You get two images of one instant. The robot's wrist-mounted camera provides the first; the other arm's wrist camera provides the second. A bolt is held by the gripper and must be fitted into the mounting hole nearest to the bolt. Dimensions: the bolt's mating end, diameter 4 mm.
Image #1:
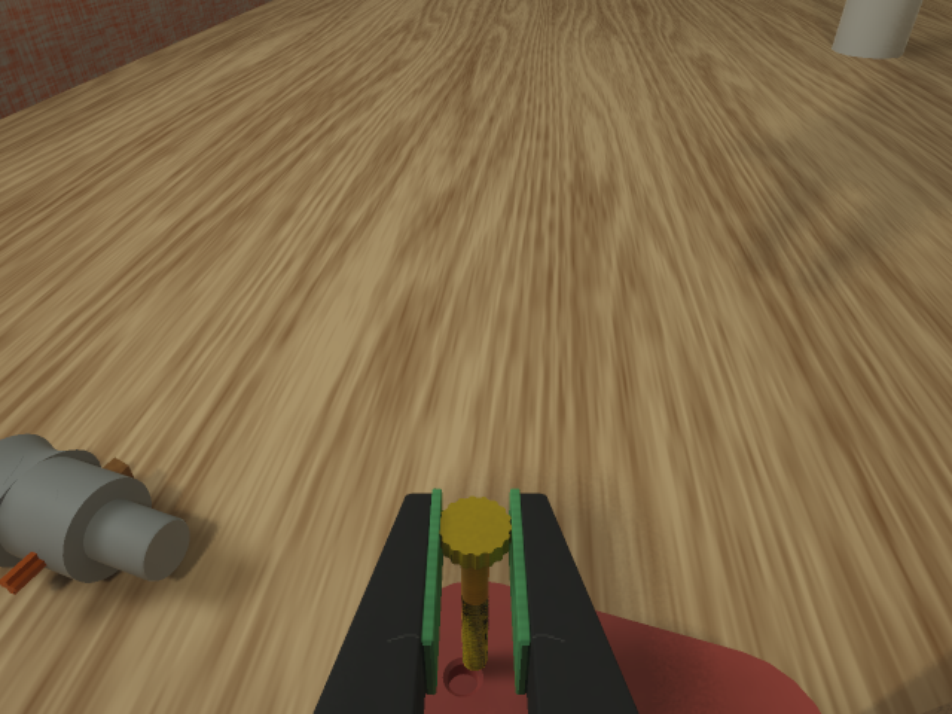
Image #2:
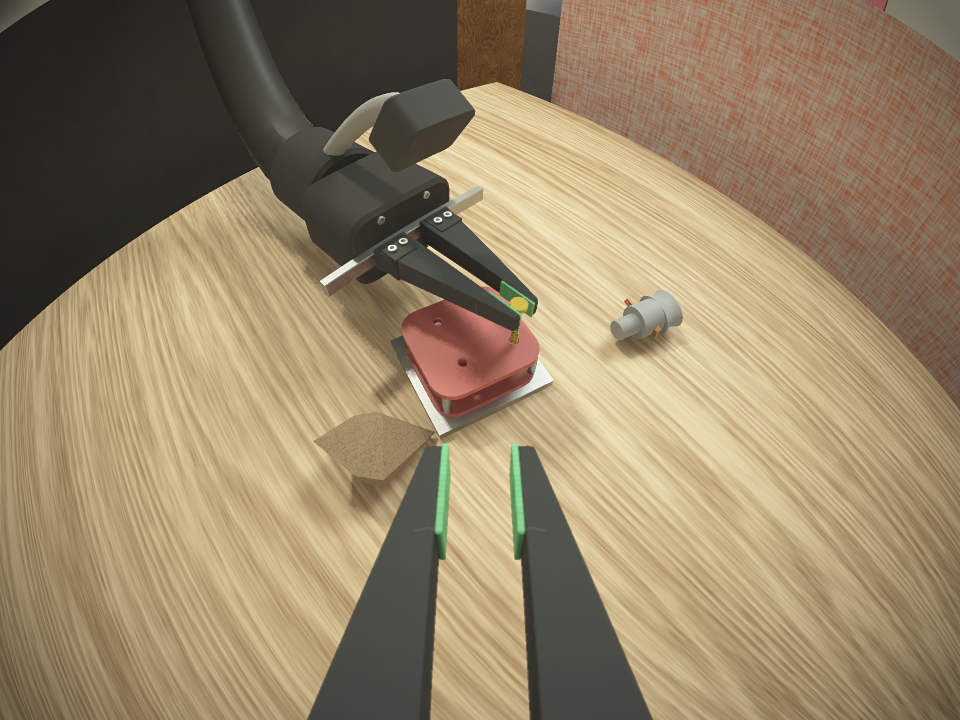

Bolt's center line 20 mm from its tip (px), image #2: (516, 319)
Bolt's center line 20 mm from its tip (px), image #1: (475, 582)
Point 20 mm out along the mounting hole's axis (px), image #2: (516, 318)
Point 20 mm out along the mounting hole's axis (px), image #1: (461, 602)
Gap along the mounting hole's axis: 2.3 mm
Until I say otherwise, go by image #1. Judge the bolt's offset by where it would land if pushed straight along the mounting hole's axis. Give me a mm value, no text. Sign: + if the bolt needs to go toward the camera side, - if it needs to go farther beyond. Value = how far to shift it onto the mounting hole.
1.5
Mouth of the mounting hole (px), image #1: (463, 676)
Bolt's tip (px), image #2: (513, 341)
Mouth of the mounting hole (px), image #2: (513, 340)
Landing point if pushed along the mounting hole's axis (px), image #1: (475, 667)
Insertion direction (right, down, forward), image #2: [-0.02, 0.56, 0.83]
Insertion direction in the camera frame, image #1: [0.00, 0.81, 0.59]
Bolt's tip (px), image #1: (475, 659)
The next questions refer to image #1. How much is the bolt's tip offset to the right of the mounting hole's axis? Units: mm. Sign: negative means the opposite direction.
+1.9
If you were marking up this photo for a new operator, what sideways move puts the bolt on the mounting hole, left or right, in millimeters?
Left, 1.9 mm
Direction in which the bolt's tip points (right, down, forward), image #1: [0.00, 0.81, 0.59]
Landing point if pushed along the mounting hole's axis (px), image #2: (513, 343)
